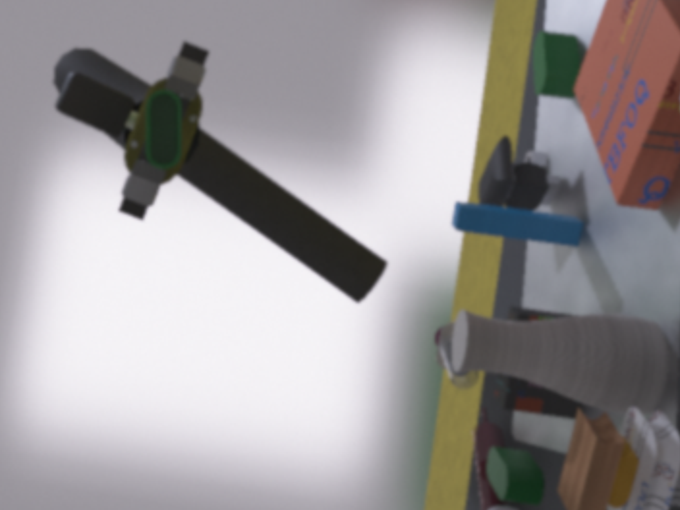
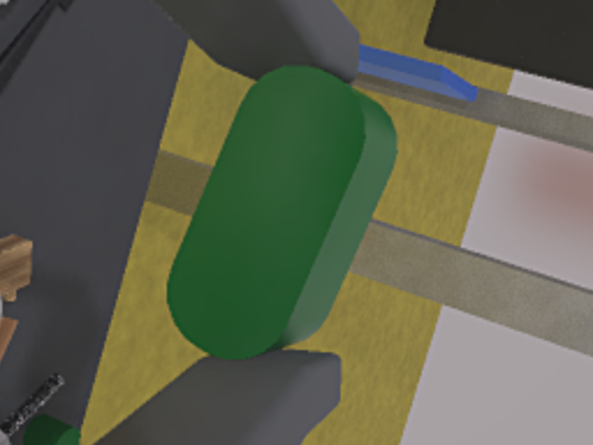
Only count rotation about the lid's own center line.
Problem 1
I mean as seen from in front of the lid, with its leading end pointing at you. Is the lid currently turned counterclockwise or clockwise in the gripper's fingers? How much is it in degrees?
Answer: counterclockwise, 21 deg
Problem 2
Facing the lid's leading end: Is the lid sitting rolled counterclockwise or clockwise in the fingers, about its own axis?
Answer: counterclockwise
